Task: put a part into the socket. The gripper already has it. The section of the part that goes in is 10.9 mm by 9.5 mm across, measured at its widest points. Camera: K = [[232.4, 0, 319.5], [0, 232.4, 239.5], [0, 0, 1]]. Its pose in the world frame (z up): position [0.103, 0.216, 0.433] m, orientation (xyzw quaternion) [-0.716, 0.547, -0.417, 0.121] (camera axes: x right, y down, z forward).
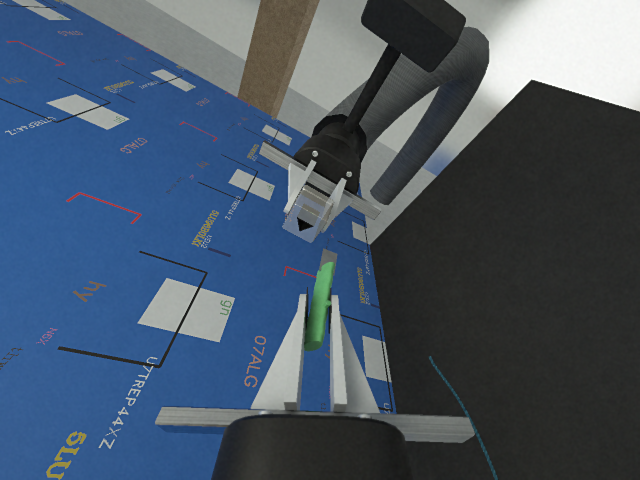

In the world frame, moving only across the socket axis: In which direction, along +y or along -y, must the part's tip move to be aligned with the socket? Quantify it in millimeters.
25.6 mm +y

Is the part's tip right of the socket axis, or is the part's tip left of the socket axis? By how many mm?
22.8 mm right

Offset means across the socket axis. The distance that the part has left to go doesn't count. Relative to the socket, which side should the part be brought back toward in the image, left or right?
Left

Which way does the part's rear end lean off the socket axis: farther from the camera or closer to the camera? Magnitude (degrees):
1° farther

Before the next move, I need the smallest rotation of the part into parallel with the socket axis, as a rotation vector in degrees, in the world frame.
[1, 0, -6]

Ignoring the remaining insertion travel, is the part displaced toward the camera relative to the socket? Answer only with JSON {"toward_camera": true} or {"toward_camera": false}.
{"toward_camera": false}

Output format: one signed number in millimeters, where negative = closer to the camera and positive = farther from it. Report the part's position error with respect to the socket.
16.8

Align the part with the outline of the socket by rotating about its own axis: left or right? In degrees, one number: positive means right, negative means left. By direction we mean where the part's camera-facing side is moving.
2

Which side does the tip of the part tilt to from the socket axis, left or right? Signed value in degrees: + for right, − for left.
-6

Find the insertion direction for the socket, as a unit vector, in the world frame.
[0.98, -0.16, 0.13]

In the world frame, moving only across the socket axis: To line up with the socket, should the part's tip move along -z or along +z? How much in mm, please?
11.7 mm +z

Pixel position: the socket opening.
(303, 225)

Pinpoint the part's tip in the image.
(328, 253)

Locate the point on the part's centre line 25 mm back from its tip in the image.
(323, 283)

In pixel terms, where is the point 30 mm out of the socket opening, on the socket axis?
(287, 259)

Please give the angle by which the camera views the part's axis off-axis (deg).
52

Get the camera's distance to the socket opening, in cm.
15.3 cm

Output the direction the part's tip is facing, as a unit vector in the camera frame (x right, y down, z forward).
[0.16, -0.74, 0.66]

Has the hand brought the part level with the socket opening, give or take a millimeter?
Yes

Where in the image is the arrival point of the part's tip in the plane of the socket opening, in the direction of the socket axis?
(328, 252)
